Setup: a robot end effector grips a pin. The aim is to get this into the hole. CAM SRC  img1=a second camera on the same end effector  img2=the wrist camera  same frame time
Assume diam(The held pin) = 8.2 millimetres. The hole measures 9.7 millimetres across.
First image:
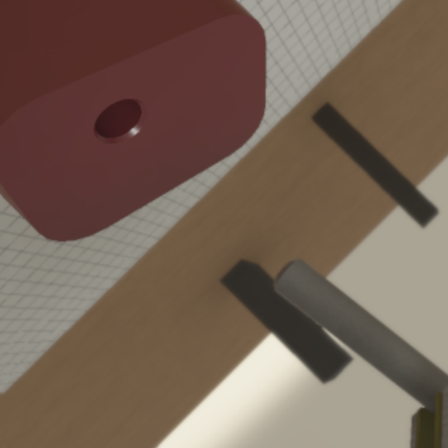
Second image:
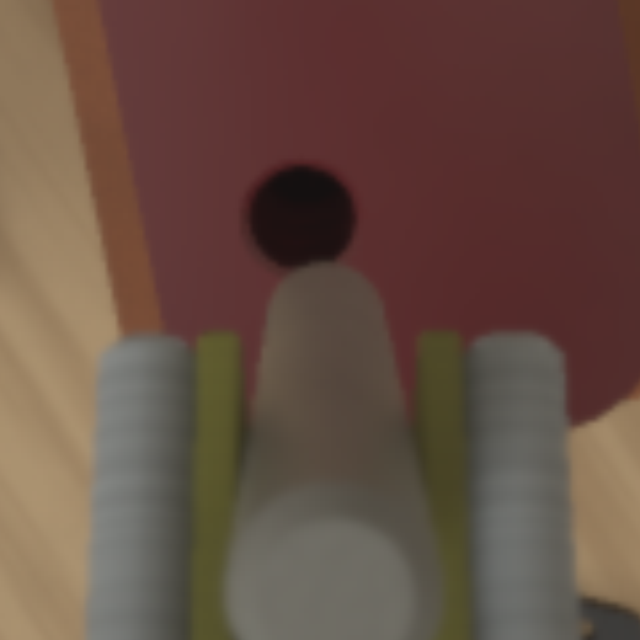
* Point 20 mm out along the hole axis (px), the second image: [300, 276]

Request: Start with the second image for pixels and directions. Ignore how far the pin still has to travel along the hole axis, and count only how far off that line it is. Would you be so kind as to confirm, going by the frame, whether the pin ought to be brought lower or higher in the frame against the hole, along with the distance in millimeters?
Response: Lower, 3 mm

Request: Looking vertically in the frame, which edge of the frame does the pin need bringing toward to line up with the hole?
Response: The bottom edge
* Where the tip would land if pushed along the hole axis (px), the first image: [135, 124]
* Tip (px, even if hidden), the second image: [325, 319]

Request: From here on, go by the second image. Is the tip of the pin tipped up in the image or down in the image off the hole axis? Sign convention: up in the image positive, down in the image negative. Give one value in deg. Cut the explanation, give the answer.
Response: -8
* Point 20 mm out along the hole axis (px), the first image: [192, 191]
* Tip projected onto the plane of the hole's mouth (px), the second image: [325, 188]
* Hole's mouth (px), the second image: [302, 220]
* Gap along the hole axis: 43 mm
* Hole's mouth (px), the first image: [121, 121]
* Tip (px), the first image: [284, 271]
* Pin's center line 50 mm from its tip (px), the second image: [330, 459]
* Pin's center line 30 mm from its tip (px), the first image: [400, 362]

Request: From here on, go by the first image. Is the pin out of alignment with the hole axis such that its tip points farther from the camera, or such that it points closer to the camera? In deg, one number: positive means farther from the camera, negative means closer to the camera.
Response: -4

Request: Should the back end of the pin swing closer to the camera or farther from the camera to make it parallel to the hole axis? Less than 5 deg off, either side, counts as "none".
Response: none
